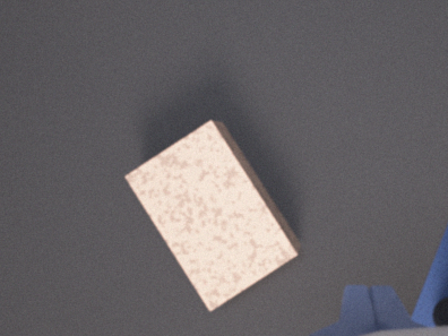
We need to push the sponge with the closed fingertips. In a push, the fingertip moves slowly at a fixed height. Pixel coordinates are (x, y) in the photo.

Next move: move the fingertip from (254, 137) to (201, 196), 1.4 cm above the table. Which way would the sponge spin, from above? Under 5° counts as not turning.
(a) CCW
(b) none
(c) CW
a
